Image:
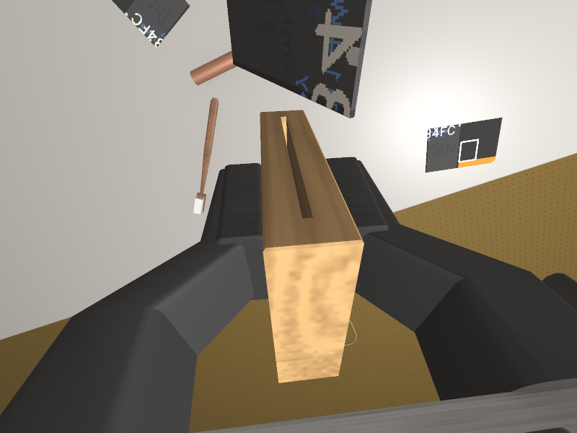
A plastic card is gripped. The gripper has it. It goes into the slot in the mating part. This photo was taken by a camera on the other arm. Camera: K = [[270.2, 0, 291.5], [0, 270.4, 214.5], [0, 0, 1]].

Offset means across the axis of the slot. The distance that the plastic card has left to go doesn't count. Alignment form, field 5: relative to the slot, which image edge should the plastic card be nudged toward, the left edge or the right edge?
Right edge

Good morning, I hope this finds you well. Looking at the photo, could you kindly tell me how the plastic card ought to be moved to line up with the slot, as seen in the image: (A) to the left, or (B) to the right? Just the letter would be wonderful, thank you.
B

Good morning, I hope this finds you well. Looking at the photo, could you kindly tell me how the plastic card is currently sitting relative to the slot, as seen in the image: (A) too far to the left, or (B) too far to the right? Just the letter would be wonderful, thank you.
A

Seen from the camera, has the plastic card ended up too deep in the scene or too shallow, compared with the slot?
Too deep

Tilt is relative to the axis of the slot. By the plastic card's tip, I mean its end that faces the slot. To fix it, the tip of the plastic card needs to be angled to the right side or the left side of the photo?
It needs to be angled to the right side.

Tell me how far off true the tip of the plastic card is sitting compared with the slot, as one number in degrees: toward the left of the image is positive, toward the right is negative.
2°

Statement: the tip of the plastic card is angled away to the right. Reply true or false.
false
